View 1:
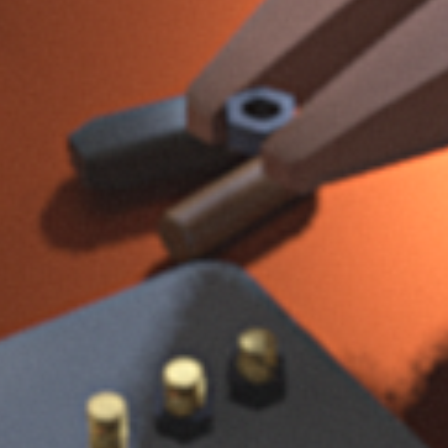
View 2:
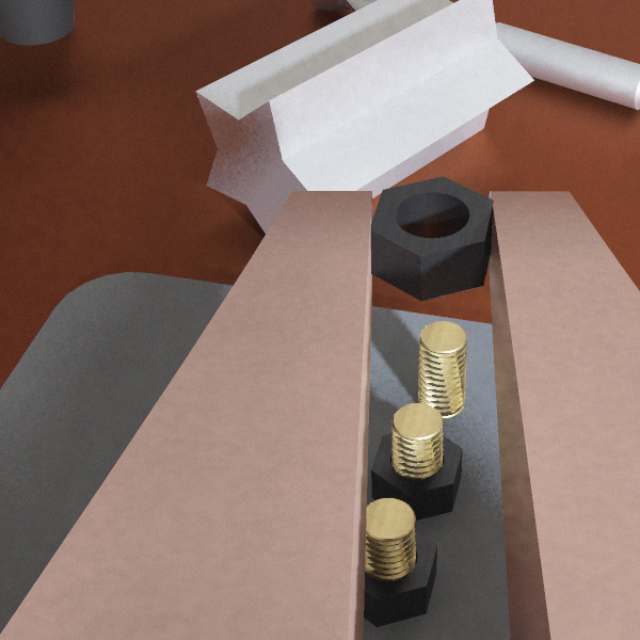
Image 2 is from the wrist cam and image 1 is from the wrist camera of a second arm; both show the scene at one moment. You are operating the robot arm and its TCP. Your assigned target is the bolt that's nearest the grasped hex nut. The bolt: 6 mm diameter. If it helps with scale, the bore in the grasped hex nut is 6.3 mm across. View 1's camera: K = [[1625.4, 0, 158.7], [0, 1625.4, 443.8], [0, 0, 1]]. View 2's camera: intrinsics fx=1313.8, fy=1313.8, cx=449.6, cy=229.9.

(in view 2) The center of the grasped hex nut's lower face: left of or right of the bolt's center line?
right
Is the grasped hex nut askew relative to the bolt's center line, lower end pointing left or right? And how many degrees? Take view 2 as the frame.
1° right
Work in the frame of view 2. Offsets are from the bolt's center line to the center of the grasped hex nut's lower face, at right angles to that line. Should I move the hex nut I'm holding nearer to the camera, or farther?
I should move it farther.
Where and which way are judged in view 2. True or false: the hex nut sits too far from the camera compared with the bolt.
False
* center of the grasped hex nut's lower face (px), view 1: (259, 137)
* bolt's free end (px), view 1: (258, 340)
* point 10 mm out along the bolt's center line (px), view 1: (260, 293)
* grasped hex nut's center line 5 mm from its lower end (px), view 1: (261, 109)
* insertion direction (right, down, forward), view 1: [0.01, 0.69, 0.72]
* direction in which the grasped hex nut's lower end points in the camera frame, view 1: [-0.02, 0.68, 0.73]
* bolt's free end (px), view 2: (387, 518)
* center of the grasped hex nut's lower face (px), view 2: (433, 261)
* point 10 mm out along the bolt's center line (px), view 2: (387, 452)
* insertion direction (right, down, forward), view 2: [-0.02, 0.79, 0.61]
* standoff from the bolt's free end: 36.6 mm
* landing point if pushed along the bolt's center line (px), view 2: (428, 537)
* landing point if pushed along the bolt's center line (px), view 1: (250, 320)
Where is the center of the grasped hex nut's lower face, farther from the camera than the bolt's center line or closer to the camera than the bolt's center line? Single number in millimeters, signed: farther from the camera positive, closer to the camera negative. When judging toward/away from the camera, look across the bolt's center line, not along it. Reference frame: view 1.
4.7
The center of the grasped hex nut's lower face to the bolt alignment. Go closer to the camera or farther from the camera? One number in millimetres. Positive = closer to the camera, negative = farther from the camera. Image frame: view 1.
4.7
